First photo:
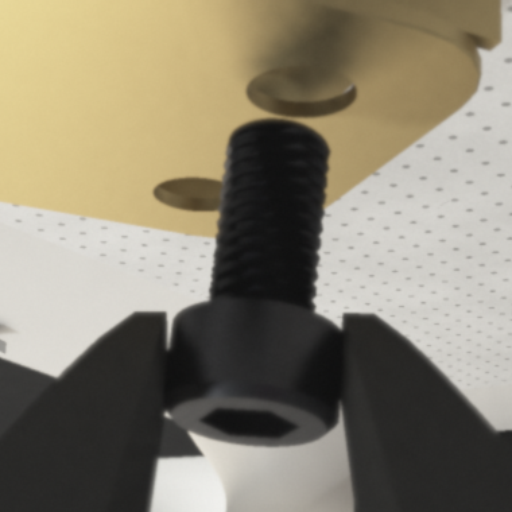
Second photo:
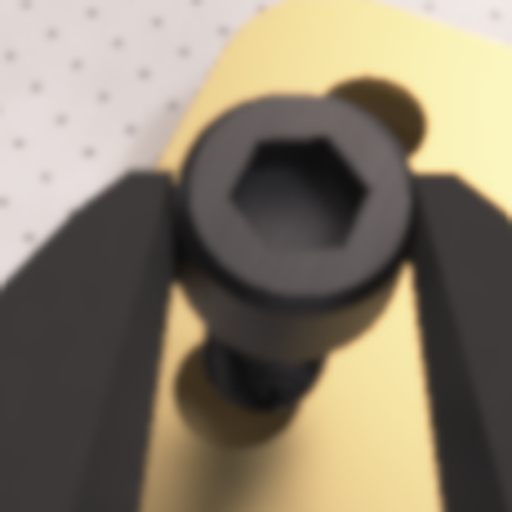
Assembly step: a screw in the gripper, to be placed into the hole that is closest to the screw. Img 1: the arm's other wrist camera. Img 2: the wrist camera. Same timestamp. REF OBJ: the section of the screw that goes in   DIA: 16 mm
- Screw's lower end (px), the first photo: [278, 144]
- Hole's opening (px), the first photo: [301, 93]
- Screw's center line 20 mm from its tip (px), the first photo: [266, 263]
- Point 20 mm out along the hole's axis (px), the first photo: [298, 215]
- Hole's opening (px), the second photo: [238, 388]
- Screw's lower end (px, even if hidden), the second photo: [264, 356]
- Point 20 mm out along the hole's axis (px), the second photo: [237, 310]
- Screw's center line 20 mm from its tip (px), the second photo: [278, 292]
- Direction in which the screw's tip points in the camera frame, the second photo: [-0.10, 0.41, 0.90]
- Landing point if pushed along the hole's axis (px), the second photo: [263, 387]
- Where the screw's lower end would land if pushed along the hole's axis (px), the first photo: [280, 92]

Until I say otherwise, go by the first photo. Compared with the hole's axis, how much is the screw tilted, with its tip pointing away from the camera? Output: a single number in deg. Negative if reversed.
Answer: 7

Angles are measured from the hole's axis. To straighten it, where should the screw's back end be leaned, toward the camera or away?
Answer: It should be leaned away from the camera.

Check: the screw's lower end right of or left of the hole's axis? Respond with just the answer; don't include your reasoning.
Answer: Left

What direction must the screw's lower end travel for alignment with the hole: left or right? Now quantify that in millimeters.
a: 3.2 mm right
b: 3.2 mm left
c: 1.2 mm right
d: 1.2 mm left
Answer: a

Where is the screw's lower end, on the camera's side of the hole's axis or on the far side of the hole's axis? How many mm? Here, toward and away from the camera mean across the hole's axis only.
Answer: 0.1 mm to the far side

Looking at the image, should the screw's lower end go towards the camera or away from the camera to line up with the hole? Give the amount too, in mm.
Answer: 0.1 mm towards

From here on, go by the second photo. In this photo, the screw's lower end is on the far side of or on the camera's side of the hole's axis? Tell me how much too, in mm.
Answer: 0.1 mm to the far side
